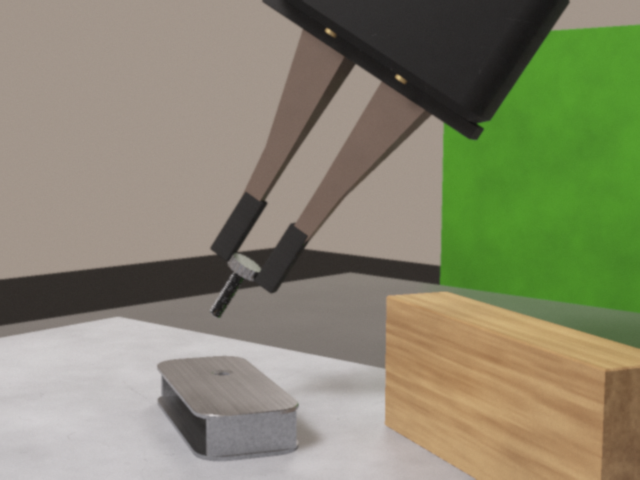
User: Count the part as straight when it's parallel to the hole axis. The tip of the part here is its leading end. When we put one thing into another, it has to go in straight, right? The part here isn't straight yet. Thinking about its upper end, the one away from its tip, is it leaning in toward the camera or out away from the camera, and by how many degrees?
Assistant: In toward the camera, 12 degrees.
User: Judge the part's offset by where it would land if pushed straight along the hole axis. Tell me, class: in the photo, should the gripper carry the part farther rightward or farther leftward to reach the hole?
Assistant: It should carry it farther rightward.
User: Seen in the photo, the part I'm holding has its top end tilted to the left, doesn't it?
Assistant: No
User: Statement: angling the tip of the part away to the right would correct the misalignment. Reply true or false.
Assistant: true
